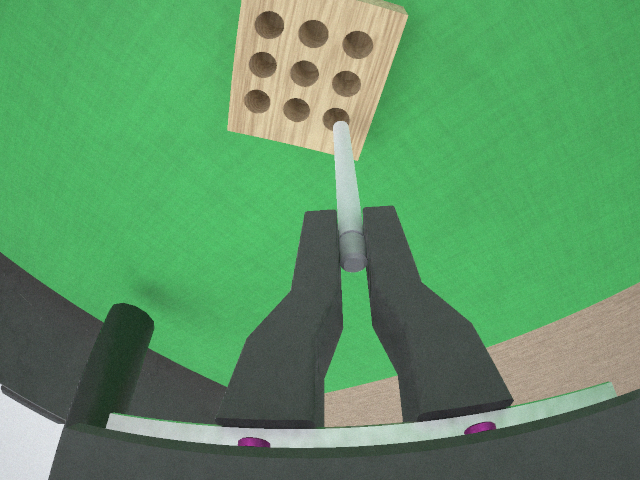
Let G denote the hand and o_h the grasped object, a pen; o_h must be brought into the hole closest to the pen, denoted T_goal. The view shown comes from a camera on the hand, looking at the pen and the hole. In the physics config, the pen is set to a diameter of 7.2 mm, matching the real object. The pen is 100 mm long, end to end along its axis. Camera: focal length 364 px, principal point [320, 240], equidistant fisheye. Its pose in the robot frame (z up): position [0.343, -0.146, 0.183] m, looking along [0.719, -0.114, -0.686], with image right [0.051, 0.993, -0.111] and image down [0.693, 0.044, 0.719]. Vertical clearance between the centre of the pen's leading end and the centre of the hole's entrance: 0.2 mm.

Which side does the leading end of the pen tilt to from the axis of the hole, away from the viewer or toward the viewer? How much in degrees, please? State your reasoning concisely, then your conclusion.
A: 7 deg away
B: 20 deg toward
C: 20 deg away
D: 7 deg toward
Leading end at [339, 119]
50 mm back along its center line: [345, 169]
If it were straight, that would be at [330, 181]
The difference has a component of 12.6 px toward the viewer
At about 2.18 px/mm, that's 12.6 / 2.18 = 5.8 mm
Its tail end leans asin(5.8 / 50) = 7° that way, so its leading end points away from the viewer
So: A
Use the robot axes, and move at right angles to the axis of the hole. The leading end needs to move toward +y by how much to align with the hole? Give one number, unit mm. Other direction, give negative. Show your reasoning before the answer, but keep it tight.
Move to the right ≈ -1.8 mm, along [0.16, 0.99, 0.00]
Move away from the viewer ≈ 0.7 mm, along [0.99, -0.16, 0.00]
y: -1.8 × 0.99 + 0.7 × -0.16 = -1.9 mm
So: -1.9
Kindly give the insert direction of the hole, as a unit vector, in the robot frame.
[0.00, 0.00, -1.00]
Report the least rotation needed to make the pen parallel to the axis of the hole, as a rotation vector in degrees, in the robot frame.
[6, 6, 0]
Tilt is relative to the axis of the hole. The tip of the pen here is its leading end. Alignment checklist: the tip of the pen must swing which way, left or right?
right
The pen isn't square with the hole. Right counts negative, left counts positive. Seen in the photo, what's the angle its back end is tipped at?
-5°
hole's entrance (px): [336, 120]
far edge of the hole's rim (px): [334, 131]
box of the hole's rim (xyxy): [322, 108, 349, 131]
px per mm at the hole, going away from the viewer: 1.8
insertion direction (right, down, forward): [0.11, -0.72, 0.69]
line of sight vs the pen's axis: 22 deg
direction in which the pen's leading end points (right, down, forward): [0.01, -0.65, 0.76]
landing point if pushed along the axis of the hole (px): [339, 119]
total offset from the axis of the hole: 1.9 mm
